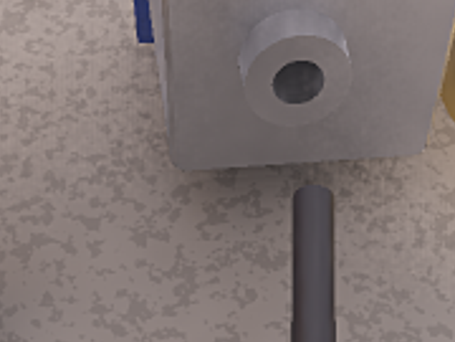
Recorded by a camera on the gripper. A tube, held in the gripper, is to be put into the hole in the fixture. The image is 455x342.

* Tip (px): (313,198)
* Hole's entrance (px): (298,82)
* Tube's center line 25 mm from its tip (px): (313,331)
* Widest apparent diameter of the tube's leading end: 42 px
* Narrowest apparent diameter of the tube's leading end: 28 px
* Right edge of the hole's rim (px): (324,76)
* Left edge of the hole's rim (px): (272,89)
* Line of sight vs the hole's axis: 43 degrees
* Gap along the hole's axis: 20.0 mm
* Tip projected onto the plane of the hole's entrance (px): (294,108)
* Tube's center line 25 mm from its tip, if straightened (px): (339,324)

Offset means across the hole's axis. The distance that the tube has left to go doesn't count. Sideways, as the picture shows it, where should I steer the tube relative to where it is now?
Further right

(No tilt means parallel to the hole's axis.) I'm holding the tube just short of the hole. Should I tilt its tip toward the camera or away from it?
Away from the camera.

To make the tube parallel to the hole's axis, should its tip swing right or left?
Left

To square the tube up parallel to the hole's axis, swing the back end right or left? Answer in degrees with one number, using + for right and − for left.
10

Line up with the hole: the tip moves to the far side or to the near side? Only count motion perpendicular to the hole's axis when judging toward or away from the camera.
Near side

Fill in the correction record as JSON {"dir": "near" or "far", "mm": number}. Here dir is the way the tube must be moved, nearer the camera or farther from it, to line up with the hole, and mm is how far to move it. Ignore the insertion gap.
{"dir": "near", "mm": 5.1}
